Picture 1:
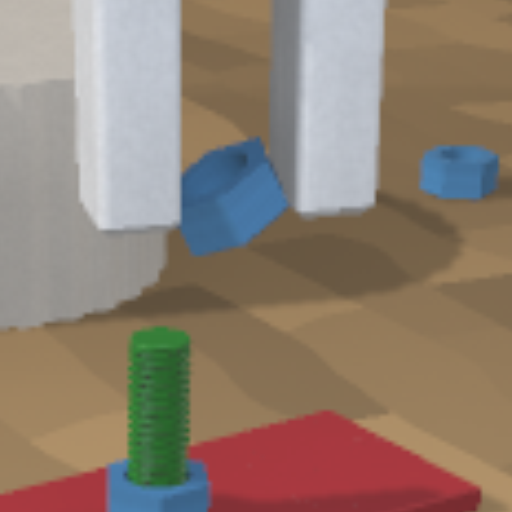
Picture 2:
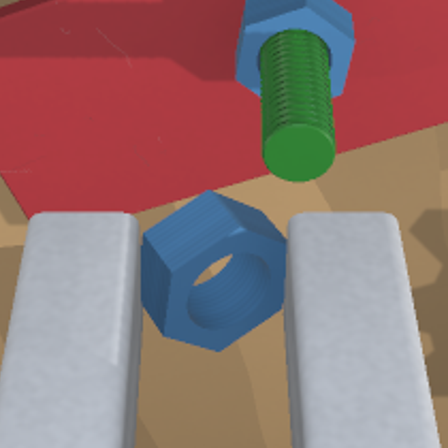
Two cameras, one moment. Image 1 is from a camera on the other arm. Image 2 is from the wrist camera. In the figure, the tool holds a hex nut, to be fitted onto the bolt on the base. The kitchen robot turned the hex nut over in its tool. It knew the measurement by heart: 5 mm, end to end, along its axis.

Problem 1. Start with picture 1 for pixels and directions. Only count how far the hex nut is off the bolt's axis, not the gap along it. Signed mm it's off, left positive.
-7 mm
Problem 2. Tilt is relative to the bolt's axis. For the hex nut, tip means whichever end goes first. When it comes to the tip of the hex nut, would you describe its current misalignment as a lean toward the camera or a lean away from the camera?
Away
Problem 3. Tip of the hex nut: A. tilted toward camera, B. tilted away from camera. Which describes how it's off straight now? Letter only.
B
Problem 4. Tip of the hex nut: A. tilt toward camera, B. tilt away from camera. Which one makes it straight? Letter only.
A
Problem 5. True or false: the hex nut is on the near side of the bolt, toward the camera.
False
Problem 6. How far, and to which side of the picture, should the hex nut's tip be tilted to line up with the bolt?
27° to the left
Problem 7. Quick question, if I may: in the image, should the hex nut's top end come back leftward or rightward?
It should come back 27° rightward.
